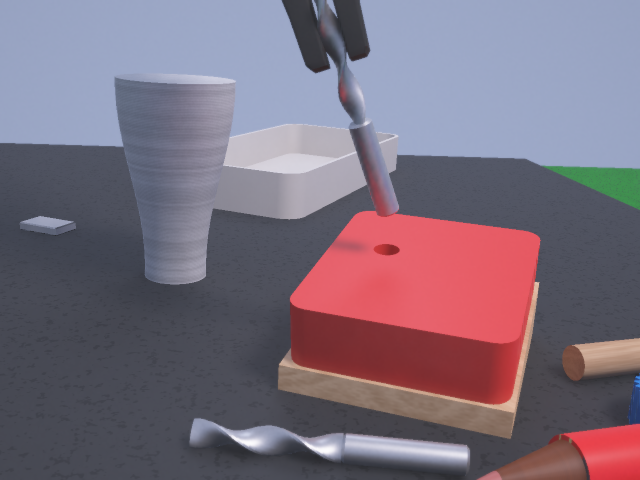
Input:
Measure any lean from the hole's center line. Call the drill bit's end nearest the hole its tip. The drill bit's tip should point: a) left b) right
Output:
a
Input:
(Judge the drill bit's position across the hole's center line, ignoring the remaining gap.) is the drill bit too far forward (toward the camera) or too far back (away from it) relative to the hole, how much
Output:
too far forward, 3.4 mm
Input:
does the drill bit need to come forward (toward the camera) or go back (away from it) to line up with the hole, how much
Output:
back, 3.4 mm
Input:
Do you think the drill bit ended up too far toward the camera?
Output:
Yes
